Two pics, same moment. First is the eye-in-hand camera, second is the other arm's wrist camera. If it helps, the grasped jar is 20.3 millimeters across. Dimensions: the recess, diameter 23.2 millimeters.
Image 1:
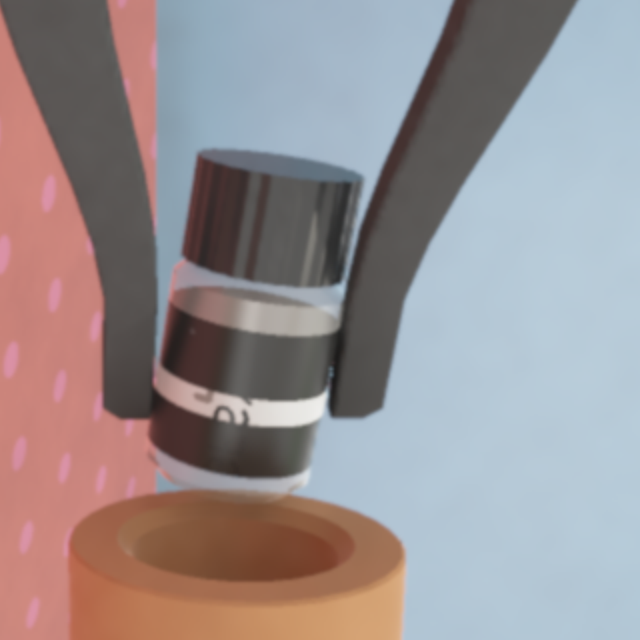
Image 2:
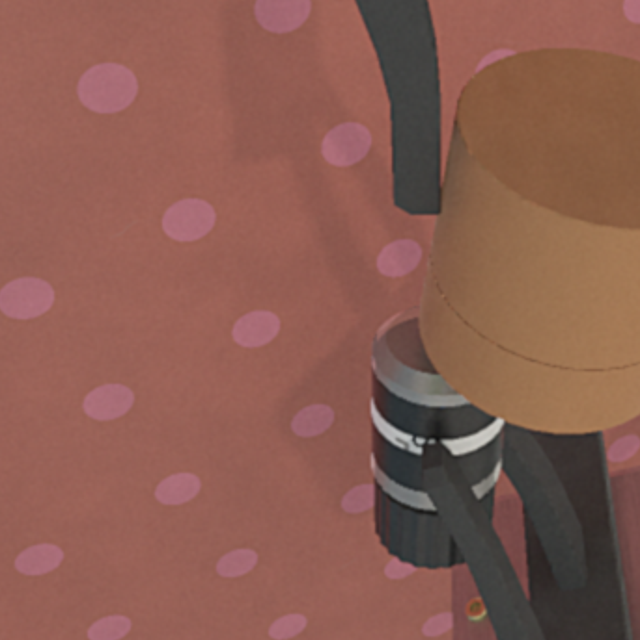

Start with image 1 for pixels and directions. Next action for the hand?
Tilt the grasped jar's rear end 8° to the left and 5° further from the camera, pivoting on its leading end. Move the grasped jar 1.4 mm to the right and 14.9 mm nearer to the camera. Then guide it straight in.
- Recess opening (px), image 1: (234, 537)
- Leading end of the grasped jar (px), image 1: (223, 475)
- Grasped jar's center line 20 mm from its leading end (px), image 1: (251, 321)
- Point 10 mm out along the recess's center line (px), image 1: (236, 452)
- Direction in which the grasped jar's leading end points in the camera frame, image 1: [-0.13, 0.94, 0.30]
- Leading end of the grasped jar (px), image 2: (441, 337)
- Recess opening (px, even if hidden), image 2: (545, 331)
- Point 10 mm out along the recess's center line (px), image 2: (532, 375)
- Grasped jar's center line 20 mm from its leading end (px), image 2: (437, 437)
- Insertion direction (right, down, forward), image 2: [0.15, -0.78, -0.61]
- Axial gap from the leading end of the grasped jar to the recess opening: 2.8 mm
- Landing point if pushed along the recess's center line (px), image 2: (444, 324)
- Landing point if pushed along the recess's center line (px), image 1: (223, 496)
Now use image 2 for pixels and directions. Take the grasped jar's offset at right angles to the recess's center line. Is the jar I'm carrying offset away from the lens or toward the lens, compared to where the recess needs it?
It's offset toward the lens.
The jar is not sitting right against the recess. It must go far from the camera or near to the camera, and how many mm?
Far from the camera, by 3.7 mm.
